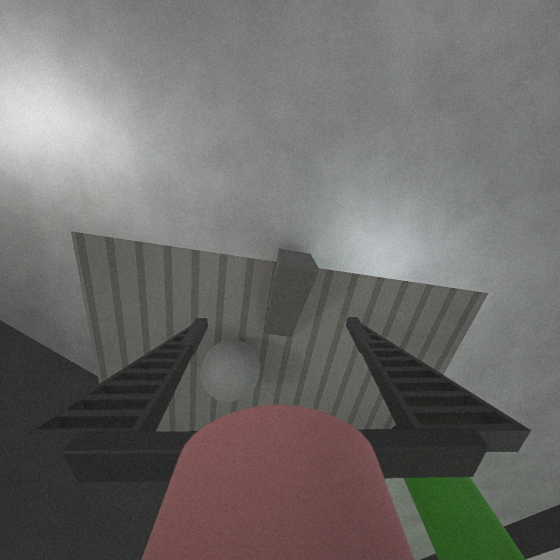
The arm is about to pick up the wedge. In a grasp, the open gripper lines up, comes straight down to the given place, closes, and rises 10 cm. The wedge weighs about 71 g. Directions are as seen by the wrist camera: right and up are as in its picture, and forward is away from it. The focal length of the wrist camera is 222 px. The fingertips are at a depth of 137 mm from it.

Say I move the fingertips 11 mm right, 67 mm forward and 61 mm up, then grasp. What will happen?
The fingers miss it, and close on air.
